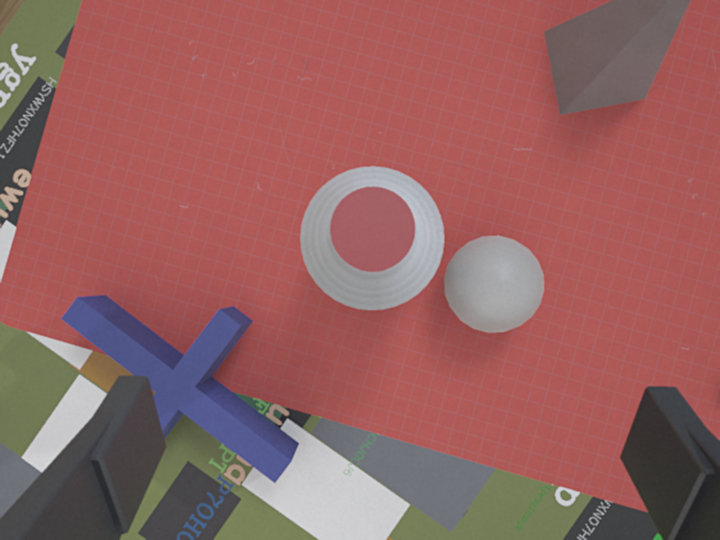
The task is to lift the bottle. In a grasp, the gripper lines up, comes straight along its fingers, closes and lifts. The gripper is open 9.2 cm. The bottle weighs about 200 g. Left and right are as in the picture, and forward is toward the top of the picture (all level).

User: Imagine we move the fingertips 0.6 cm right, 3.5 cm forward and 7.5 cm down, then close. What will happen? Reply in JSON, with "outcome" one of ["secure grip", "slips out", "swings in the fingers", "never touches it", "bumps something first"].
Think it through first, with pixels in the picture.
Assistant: Open fingertips: [267, 252] and [534, 256]
Their height above the table: 12.3 cm
Way in: clear.
The fingers overlap it by 1.1 cm from their tips.
Width at the pads: 2.7 cm
Once gripped, the pads press on it about 5° from head-on.
Weight: about 200 g
Center of mass: [371, 244]
The pads can hold that.
Answer: {"outcome": "secure grip"}

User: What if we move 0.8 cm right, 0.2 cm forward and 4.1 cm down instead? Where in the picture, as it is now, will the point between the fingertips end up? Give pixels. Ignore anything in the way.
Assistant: [416, 369]

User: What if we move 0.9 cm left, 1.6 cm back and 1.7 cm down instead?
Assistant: [349, 465]

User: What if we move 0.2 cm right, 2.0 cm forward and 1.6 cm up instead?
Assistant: [409, 321]

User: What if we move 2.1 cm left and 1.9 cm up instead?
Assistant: [263, 450]
